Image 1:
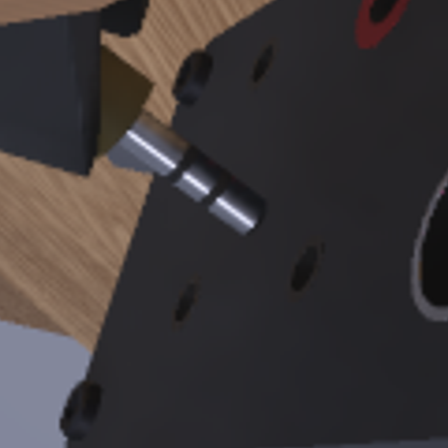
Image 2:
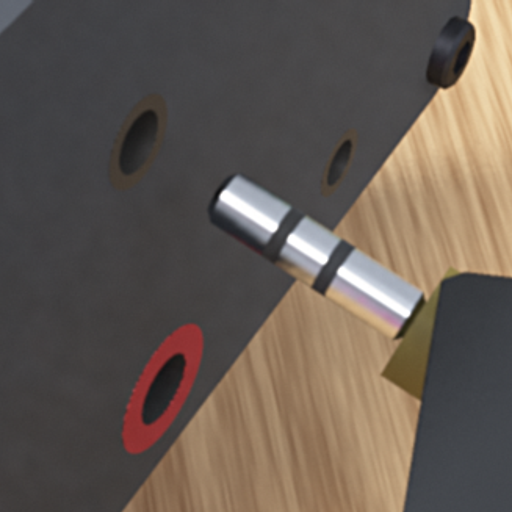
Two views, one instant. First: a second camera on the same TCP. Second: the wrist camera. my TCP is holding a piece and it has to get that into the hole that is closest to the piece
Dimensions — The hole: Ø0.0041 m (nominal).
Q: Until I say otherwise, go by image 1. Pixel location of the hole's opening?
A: (304, 268)
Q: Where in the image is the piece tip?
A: (258, 220)
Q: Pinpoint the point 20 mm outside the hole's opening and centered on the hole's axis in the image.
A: (89, 175)
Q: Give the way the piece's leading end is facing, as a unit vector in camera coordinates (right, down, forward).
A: [0.78, 0.58, 0.22]
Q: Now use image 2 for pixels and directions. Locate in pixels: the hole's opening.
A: (138, 142)
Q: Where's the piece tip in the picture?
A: (218, 193)
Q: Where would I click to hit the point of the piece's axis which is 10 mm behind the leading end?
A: (359, 284)
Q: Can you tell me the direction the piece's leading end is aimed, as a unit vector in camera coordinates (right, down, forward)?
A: [-0.84, -0.54, 0.00]
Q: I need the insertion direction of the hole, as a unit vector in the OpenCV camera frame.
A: [-0.87, -0.44, 0.21]
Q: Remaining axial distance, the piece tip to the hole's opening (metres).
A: 0.0048 m
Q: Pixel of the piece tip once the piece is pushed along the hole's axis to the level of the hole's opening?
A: (150, 161)
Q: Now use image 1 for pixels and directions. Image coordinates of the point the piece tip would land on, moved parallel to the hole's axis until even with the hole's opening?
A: (308, 242)
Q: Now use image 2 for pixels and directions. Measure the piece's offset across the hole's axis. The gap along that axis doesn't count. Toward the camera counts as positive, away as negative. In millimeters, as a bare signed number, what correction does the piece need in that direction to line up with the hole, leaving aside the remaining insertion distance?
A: 2.6
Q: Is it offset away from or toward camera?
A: Away
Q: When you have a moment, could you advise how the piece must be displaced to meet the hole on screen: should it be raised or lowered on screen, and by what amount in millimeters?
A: Raised, 0.7 mm
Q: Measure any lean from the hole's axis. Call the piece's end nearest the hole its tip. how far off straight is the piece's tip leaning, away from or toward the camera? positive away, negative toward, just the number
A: -11°
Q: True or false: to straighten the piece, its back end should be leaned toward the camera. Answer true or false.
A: true
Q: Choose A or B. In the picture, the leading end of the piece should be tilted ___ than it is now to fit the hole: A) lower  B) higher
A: A
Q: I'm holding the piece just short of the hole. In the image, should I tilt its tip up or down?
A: Down
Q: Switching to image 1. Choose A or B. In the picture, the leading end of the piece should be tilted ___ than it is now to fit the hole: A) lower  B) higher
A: B
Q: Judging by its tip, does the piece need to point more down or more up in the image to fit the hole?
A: up
